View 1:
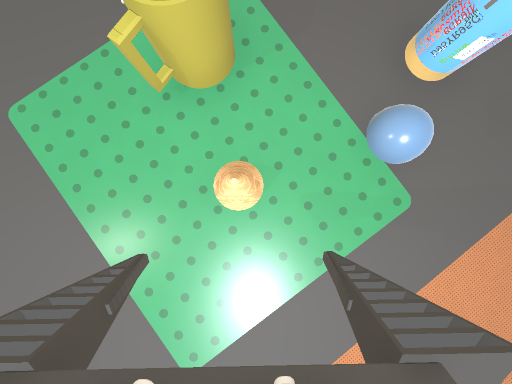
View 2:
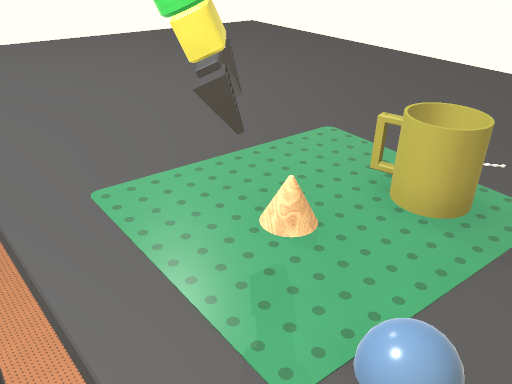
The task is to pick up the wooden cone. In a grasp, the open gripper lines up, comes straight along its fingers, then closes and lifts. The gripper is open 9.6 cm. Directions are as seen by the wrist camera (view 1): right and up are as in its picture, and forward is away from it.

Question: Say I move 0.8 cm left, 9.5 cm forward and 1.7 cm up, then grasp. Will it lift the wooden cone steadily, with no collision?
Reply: No.

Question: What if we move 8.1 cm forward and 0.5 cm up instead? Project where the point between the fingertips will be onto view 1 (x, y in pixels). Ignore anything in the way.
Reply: (245, 222)

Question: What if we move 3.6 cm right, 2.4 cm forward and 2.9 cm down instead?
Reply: (292, 286)

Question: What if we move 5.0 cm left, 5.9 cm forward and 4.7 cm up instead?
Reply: (184, 178)

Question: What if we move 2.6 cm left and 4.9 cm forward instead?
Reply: (210, 235)
